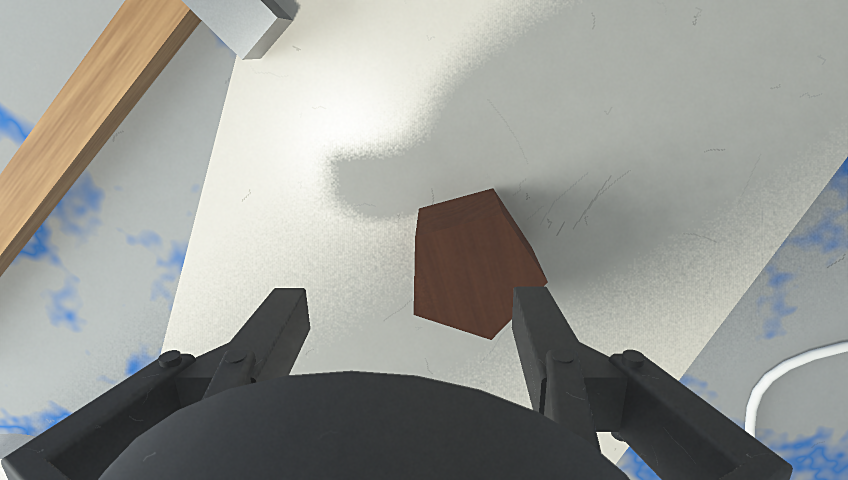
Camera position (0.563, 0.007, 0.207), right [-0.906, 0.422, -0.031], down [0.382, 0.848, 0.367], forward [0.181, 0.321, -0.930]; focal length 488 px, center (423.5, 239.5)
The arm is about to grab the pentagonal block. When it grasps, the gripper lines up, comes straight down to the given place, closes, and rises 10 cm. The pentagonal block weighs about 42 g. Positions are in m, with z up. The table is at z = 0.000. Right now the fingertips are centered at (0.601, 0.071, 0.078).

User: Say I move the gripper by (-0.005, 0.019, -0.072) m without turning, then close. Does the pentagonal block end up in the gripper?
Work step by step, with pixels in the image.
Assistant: Open fingertips: (379, 260) and (517, 259)
Their height above the table: 0.006 m
Way in: a finger hits the pentagonal block at (531, 271).
Answer: No
